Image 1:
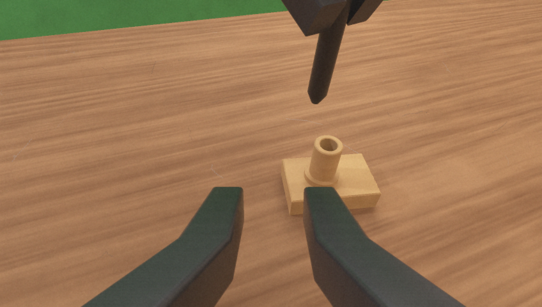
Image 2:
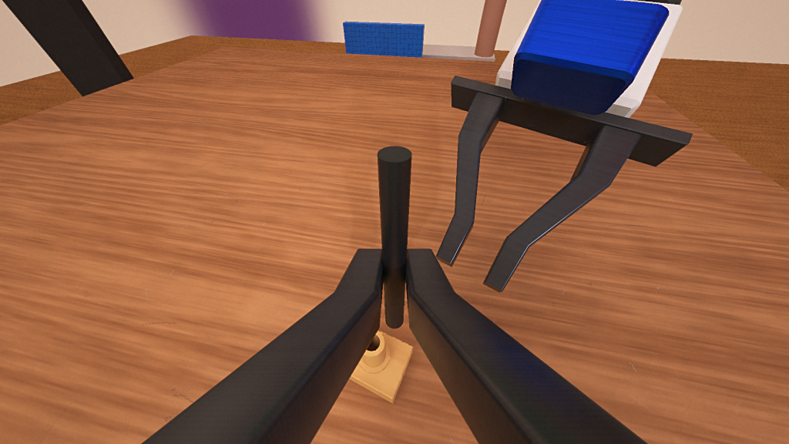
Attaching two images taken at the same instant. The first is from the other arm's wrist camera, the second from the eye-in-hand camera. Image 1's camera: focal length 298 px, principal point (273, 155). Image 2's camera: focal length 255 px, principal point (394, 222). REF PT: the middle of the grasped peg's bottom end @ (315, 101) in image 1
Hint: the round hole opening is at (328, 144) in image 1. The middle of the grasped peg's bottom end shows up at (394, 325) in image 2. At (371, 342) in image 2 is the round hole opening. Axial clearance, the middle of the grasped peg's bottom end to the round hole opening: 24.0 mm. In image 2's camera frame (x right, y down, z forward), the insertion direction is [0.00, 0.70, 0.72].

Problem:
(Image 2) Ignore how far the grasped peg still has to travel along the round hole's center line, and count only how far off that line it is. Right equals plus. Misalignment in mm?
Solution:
10 mm
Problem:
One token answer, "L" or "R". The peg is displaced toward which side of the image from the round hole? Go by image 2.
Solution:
R
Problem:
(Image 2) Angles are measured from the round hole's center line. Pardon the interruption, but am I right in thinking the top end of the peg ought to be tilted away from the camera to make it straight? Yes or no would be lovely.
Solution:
No
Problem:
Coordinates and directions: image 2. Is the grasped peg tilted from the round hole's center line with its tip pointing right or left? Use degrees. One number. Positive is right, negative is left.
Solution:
0
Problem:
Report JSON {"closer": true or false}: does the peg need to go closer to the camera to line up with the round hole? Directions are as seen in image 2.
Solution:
{"closer": false}
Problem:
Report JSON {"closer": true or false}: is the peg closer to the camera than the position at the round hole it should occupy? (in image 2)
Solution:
{"closer": true}
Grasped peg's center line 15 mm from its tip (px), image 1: (324, 63)
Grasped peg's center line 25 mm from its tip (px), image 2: (394, 287)
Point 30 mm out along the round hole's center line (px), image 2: (366, 312)
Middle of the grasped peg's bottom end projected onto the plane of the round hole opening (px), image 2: (394, 346)
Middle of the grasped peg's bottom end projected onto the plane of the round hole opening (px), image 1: (306, 150)
